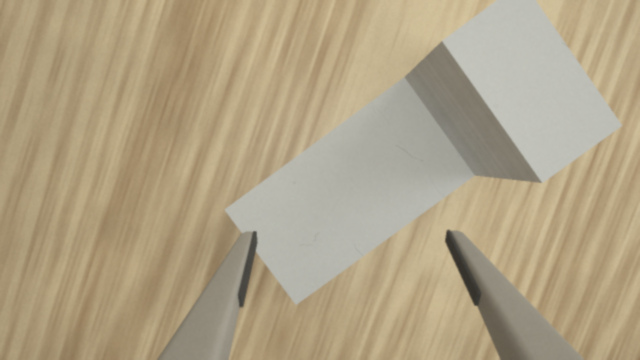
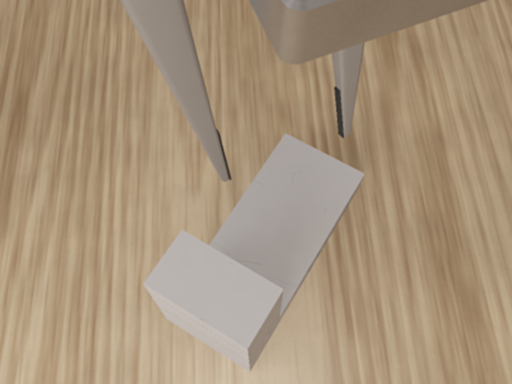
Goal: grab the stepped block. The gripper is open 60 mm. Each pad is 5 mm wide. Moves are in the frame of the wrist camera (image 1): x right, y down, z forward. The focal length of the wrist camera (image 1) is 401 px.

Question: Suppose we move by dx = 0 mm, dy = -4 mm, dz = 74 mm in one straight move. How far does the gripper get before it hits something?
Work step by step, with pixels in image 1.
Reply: Path of the gripper's tip: (351, 235) to (339, 207)
Height above the table: 72 mm to -2 mm
After 57 mm, a finger hits the stepped block at (274, 216).
Answer: About 57 mm

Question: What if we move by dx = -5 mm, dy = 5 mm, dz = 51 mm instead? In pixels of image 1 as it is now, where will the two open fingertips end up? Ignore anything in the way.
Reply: (263, 232) and (397, 231)

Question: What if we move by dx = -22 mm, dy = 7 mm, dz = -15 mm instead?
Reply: (169, 269) and (382, 268)
